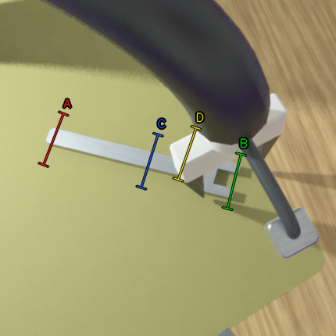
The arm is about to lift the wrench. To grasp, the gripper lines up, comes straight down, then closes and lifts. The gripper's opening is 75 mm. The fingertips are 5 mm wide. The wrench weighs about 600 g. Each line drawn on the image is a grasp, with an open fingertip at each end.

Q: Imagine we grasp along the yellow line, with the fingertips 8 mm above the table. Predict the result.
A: It swings in the fingers, since they grip too far from its center of mass.
